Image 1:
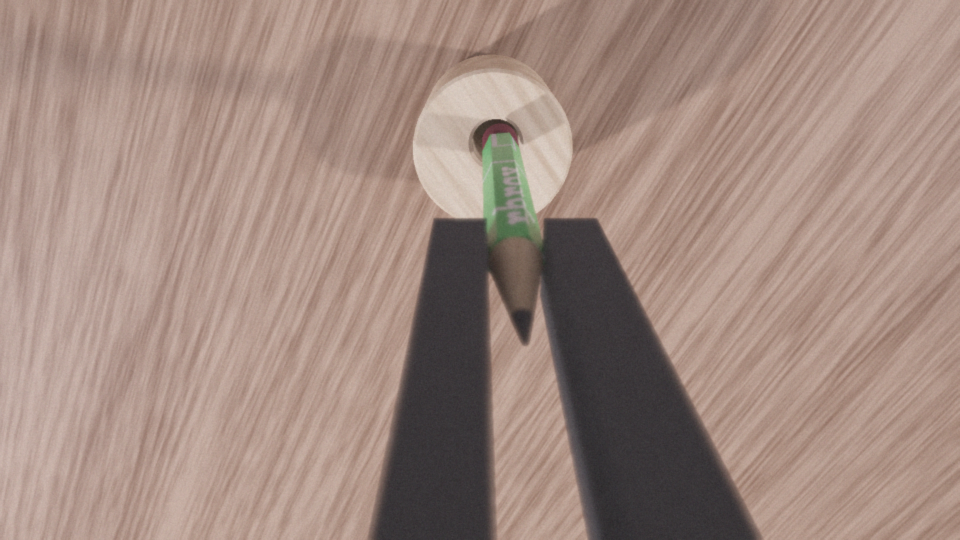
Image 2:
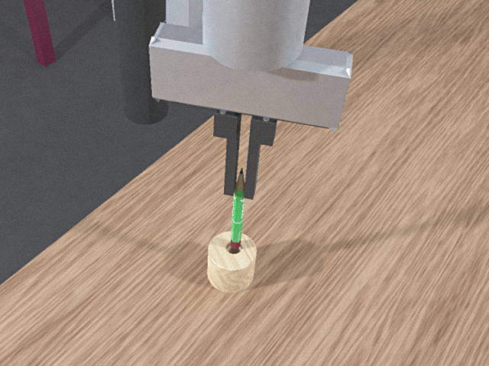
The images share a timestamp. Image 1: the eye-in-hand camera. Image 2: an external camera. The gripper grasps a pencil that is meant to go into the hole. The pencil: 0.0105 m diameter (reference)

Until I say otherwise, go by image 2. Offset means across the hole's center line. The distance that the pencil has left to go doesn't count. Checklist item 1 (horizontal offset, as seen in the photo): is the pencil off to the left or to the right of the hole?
Right
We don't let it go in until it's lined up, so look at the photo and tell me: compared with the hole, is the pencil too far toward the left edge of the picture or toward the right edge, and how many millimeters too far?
Toward the right edge, 1.3 mm
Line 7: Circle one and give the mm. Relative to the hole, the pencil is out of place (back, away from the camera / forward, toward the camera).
Back, away from the camera, 1.4 mm
